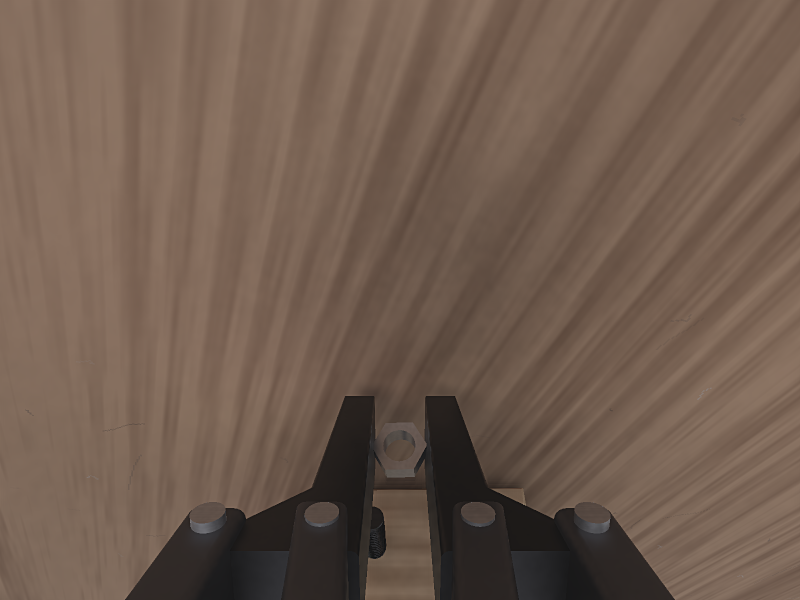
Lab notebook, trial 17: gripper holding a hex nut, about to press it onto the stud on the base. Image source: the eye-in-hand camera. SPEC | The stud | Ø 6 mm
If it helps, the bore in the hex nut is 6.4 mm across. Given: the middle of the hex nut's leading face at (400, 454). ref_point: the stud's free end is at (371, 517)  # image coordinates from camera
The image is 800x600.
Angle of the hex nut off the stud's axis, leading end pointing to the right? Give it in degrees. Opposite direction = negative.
3

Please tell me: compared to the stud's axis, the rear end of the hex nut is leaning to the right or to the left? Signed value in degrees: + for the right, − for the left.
-3

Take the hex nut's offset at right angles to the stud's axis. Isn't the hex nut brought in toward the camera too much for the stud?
No

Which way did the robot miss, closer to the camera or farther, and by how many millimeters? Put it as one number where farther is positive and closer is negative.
+1.3 mm

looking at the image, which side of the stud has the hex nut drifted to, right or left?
right

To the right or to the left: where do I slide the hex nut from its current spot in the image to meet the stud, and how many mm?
To the left, 7.4 mm

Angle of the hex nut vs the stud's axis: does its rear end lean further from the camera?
No

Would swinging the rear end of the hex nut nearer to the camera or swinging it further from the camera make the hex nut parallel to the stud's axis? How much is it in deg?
11° further

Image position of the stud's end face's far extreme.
(370, 506)

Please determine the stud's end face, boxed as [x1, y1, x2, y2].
[359, 506, 383, 529]

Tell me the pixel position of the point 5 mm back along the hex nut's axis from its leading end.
(399, 445)

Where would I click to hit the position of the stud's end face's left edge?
(359, 518)

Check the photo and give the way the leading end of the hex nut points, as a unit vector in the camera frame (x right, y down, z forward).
[0.06, 0.58, 0.81]

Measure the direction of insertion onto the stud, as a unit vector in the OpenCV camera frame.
[0.02, 0.73, 0.68]

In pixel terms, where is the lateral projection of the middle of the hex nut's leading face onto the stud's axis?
(365, 463)

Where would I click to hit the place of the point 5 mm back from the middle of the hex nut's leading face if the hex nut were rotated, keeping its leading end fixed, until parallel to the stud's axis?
(400, 441)

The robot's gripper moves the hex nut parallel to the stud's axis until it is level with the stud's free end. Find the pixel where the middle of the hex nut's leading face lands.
(402, 509)
